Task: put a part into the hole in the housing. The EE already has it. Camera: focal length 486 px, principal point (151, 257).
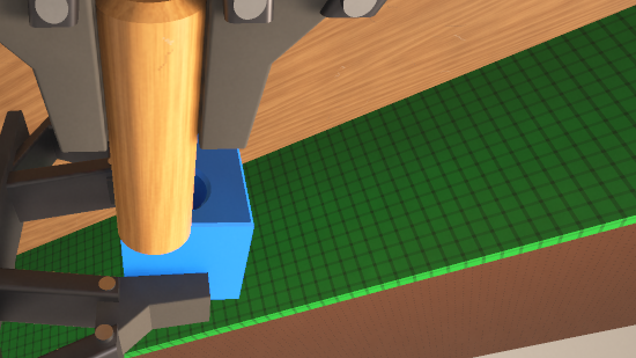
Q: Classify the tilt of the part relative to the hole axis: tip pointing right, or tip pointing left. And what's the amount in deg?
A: 0°
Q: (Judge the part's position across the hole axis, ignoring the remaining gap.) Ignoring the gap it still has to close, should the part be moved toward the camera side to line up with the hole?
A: No
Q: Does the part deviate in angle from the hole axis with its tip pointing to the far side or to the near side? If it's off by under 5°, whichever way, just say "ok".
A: ok
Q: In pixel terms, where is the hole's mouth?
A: (172, 187)
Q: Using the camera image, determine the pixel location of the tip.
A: (154, 232)
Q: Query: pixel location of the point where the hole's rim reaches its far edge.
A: (172, 165)
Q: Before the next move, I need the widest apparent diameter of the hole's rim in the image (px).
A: 68
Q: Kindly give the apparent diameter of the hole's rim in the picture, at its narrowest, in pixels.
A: 46
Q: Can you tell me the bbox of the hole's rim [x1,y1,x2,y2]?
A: [139, 165, 207, 211]
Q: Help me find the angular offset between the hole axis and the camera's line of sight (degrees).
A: 48
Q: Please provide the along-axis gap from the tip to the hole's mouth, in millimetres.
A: 2.0
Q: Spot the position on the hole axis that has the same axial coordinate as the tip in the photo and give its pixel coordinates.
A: (173, 181)
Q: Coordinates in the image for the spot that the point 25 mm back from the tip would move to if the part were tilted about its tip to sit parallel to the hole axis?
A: (152, 147)
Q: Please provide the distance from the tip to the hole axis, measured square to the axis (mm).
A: 18.6
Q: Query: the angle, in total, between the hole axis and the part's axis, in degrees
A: 0
